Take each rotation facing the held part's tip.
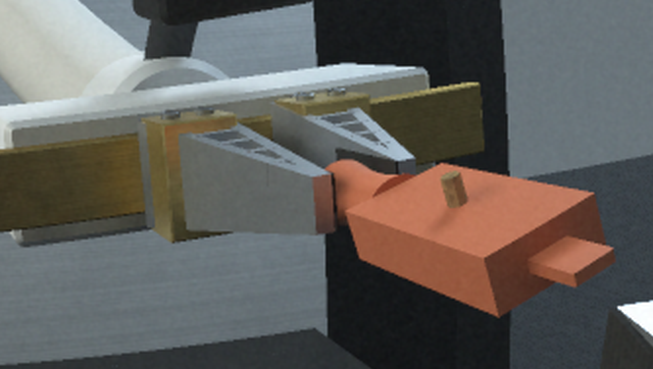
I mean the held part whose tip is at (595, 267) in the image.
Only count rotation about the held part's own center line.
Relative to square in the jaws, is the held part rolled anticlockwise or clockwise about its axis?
Anticlockwise

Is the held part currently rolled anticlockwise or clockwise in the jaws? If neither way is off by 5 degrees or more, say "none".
Anticlockwise
